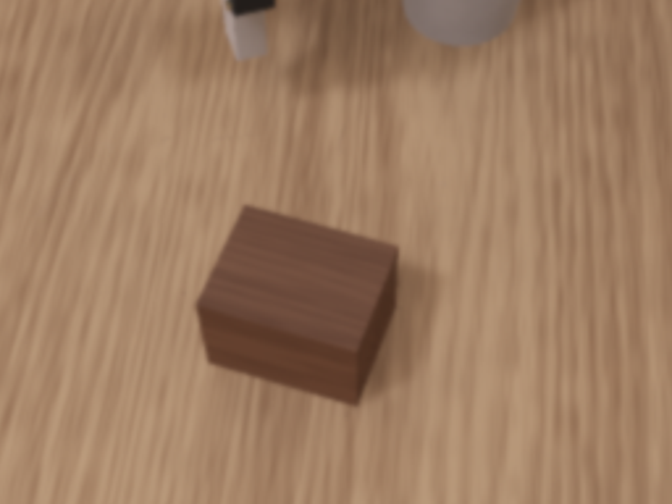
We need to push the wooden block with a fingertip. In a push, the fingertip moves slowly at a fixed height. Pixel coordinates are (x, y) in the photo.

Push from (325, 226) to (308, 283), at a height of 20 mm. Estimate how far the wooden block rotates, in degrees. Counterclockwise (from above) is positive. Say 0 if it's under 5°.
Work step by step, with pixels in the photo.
In the photo, it goes mostly down.
The center of mass is at (300, 306).
The push's line passes through the center of mass.
Pushing down, through the center of mass, slides it with almost no turn.
Answer: 0
